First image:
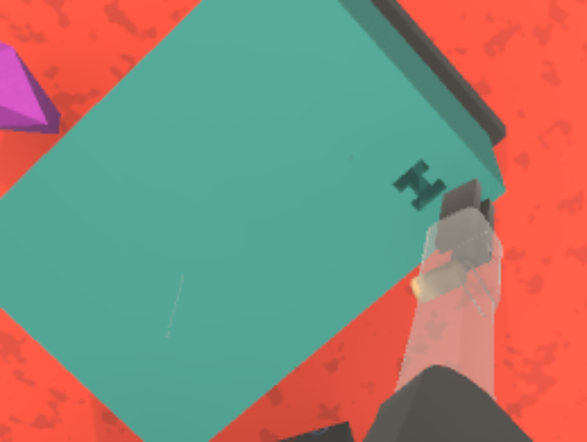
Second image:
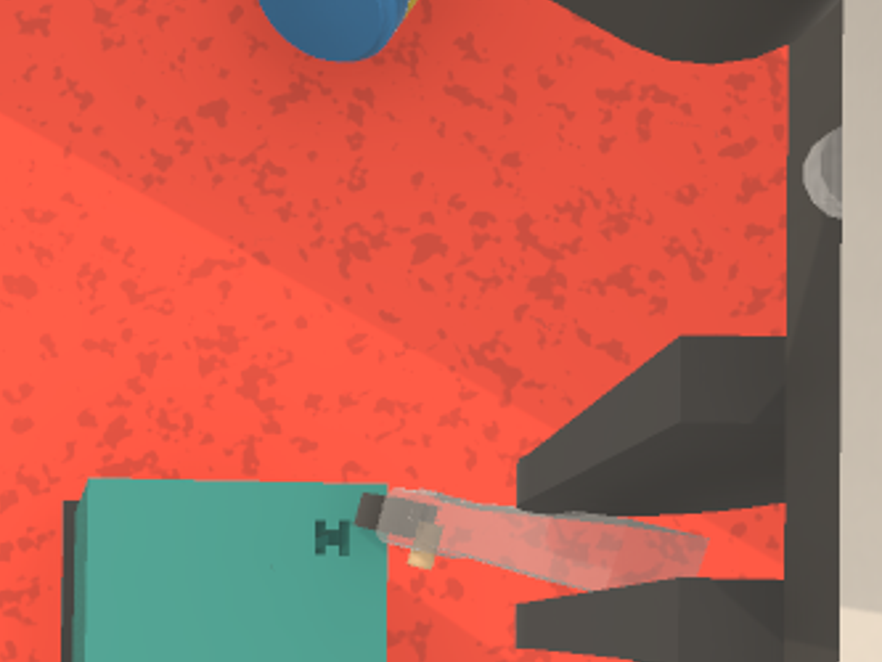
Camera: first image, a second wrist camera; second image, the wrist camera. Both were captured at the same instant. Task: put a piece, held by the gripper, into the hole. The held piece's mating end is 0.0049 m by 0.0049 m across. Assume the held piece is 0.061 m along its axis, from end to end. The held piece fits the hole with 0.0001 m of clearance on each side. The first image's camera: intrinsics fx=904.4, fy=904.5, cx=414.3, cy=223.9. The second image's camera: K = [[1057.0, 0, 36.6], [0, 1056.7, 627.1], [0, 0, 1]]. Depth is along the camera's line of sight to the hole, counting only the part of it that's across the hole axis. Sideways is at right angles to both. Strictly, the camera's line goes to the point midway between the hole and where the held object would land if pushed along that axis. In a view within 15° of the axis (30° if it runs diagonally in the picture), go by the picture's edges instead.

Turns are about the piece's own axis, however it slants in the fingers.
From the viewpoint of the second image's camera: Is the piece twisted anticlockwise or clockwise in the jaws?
clockwise
